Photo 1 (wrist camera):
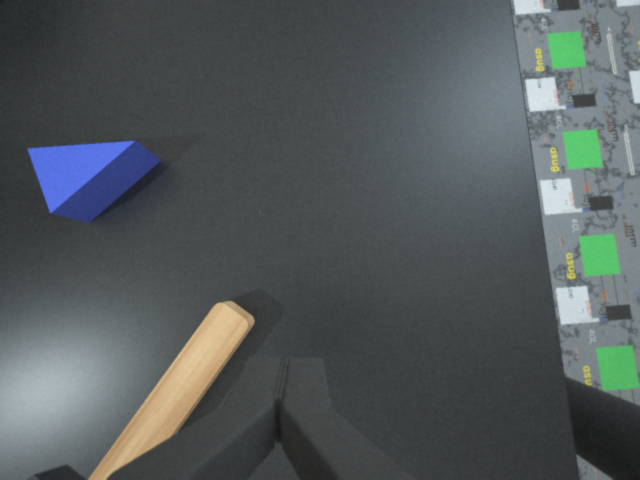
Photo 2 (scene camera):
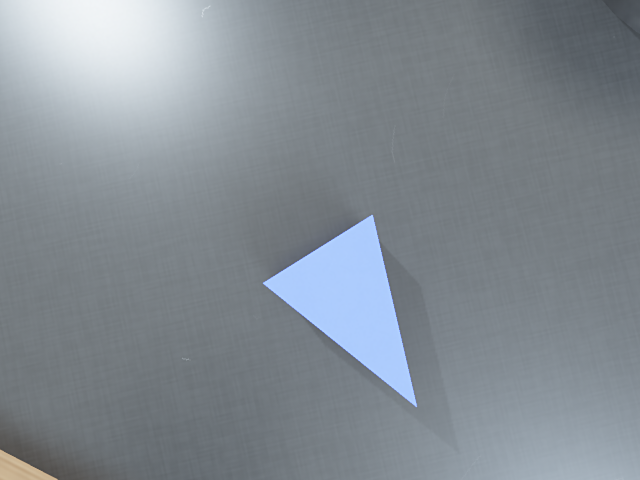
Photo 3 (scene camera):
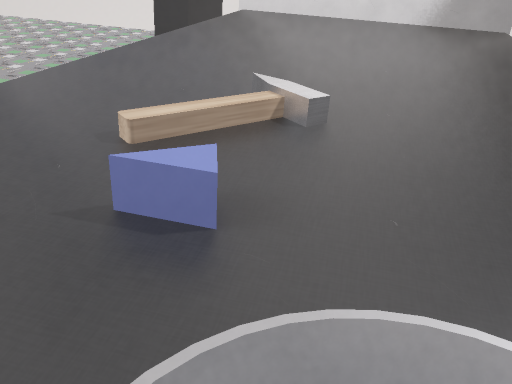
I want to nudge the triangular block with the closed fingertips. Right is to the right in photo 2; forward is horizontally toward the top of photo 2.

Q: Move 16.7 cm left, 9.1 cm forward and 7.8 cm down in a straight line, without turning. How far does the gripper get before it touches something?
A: All the way
